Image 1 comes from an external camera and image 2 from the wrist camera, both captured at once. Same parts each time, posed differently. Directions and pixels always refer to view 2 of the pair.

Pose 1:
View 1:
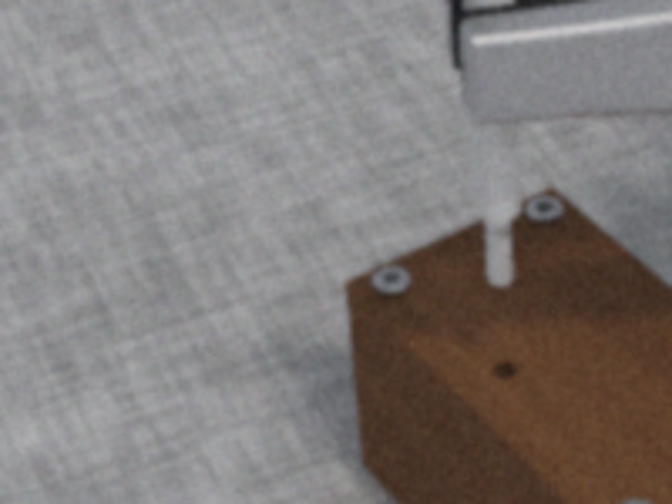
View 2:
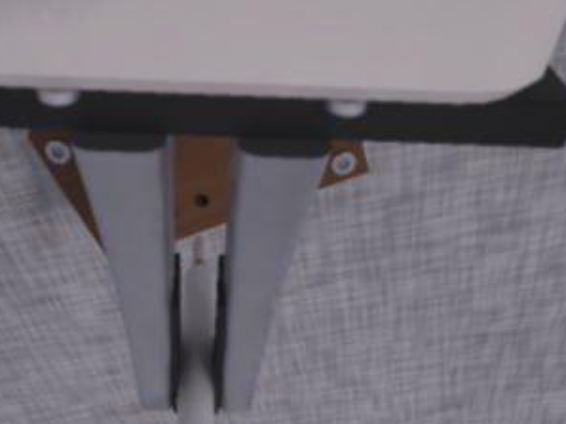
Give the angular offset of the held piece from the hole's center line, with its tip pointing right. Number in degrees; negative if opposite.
0
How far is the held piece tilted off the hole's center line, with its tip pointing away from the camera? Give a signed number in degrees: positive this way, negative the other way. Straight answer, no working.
0
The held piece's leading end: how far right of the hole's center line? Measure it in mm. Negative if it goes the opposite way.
0
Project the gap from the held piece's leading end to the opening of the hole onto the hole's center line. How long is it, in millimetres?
18 mm

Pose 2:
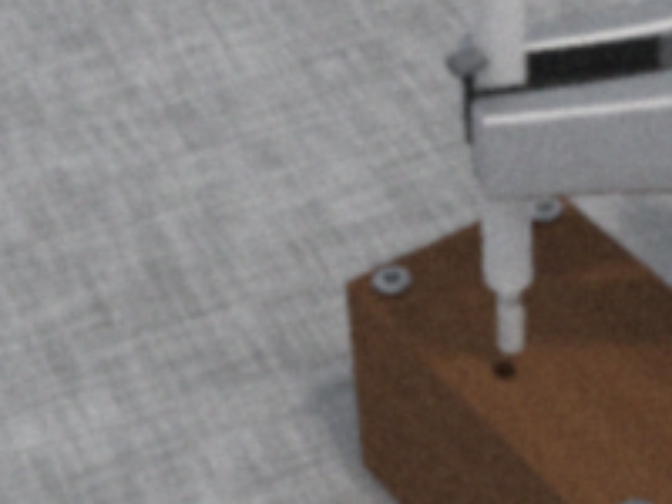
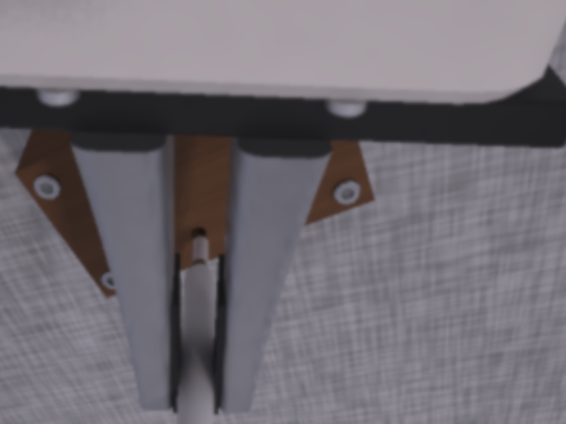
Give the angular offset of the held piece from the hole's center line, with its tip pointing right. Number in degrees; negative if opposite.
0
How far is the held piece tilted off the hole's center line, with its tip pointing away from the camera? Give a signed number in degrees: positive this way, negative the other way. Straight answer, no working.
0
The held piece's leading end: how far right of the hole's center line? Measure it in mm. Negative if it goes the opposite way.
1
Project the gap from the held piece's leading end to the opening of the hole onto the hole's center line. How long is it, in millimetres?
5 mm

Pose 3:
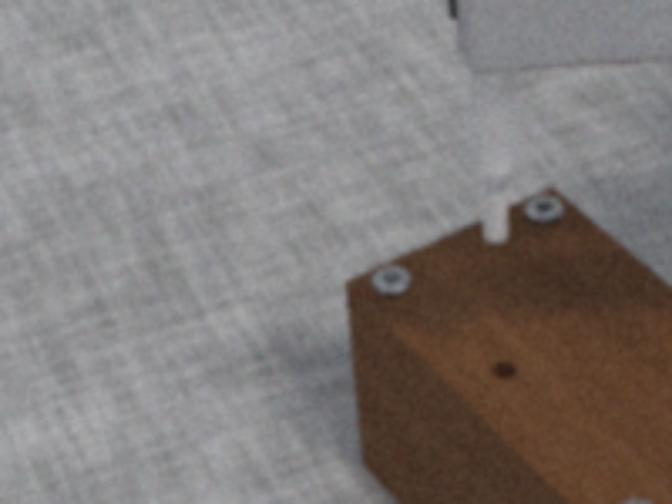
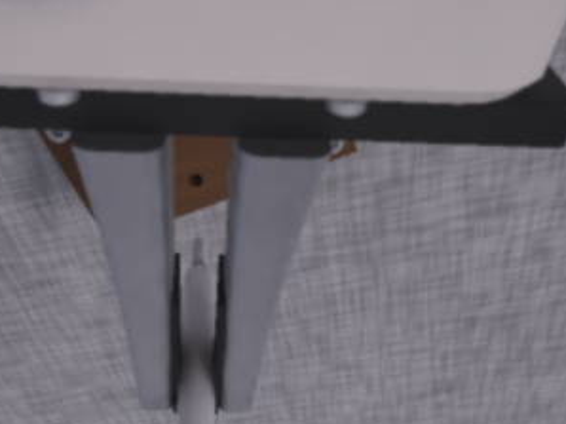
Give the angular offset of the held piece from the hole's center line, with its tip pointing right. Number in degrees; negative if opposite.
0
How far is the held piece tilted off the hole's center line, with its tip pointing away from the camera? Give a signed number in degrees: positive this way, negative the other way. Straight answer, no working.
0
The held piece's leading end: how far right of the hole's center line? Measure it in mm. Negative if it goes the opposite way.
1
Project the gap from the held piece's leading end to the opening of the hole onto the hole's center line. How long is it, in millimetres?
27 mm

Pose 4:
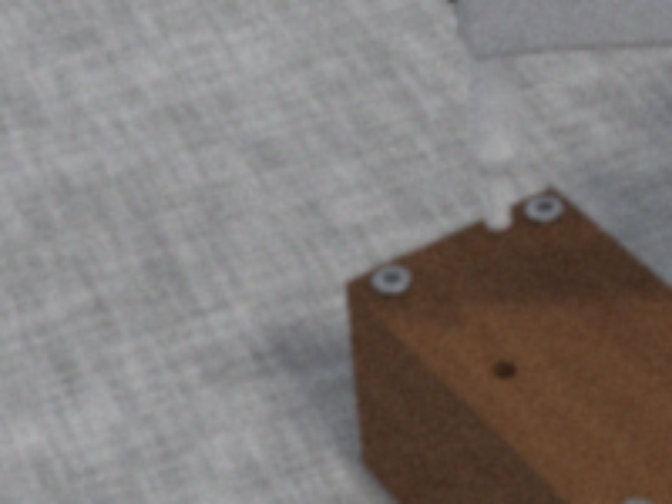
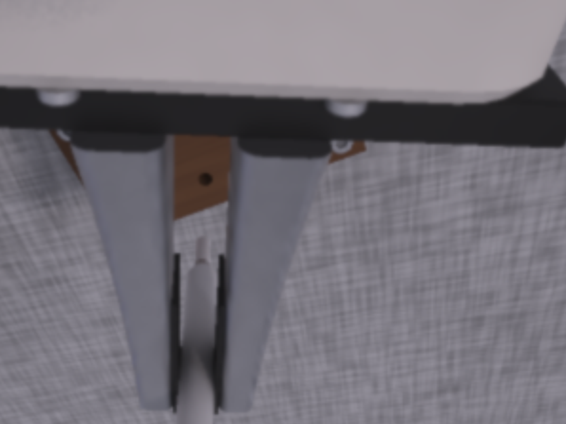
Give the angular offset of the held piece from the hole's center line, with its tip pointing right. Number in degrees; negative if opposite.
1
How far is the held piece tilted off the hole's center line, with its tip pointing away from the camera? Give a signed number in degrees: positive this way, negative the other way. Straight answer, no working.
0
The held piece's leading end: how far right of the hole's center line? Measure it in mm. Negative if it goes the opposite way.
0
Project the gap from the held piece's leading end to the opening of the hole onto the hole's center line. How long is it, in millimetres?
29 mm

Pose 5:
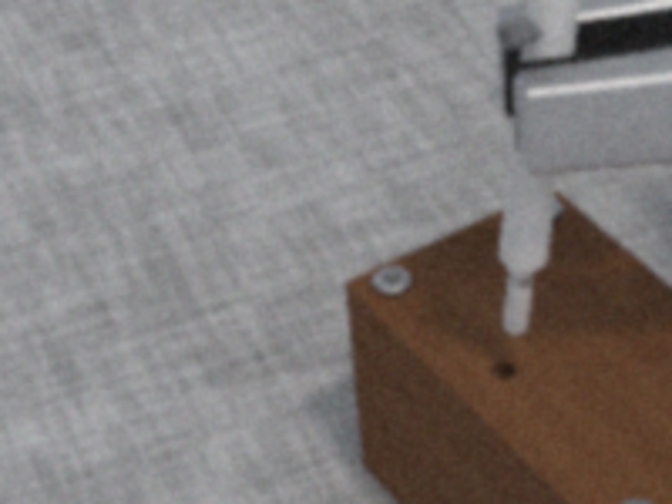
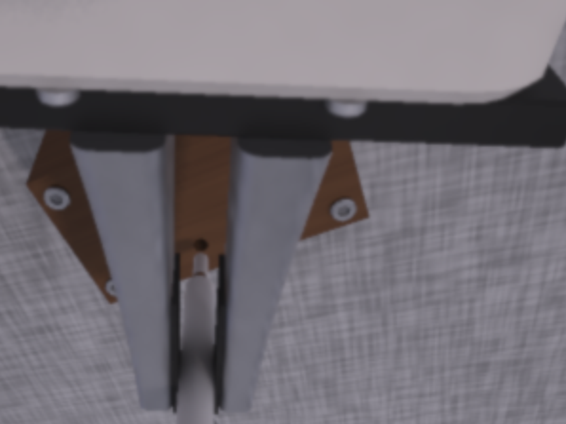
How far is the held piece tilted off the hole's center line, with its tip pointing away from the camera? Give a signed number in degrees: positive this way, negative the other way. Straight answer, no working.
7
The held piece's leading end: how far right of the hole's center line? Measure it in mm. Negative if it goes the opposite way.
0
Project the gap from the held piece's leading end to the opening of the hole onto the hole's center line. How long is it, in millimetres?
8 mm

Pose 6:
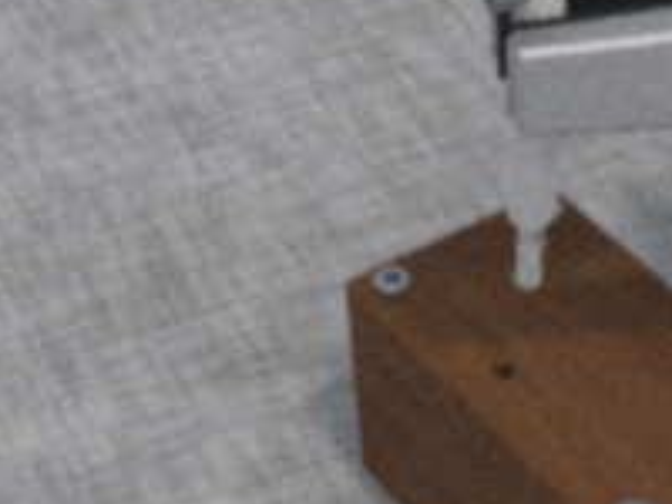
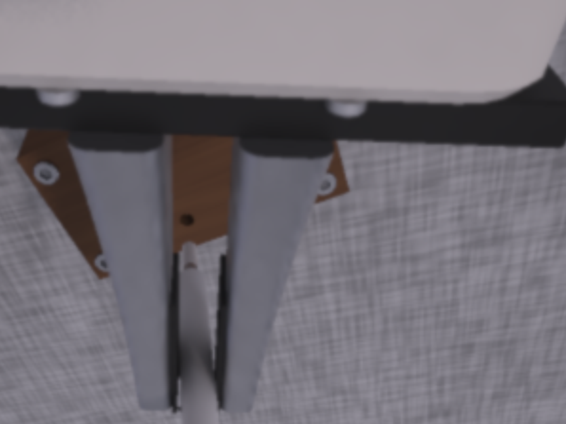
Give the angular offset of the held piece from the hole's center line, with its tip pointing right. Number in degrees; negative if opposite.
-4
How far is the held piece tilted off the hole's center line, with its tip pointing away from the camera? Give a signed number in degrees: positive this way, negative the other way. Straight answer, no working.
2
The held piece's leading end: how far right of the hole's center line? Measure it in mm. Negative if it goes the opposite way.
1
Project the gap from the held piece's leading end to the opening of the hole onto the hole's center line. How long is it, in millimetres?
18 mm
